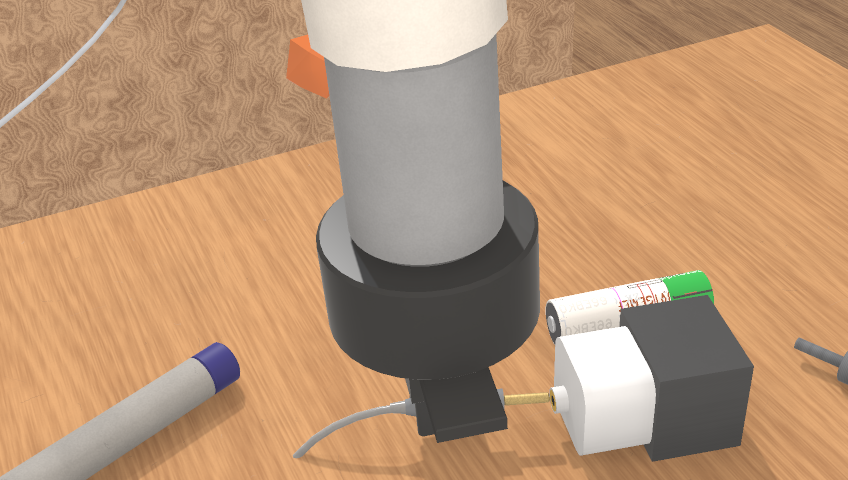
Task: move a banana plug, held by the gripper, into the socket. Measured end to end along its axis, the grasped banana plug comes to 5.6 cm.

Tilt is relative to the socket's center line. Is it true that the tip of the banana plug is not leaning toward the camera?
No
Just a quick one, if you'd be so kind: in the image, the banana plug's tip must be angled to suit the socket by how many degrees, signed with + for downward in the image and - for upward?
-6°
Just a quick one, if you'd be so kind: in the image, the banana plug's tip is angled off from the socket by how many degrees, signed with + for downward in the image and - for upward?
+6°
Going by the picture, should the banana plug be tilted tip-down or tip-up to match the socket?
tip-up
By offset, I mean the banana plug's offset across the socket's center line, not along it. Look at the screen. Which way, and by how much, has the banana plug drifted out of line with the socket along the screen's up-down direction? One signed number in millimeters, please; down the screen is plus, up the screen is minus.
-1.5 mm
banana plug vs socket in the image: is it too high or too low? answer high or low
high
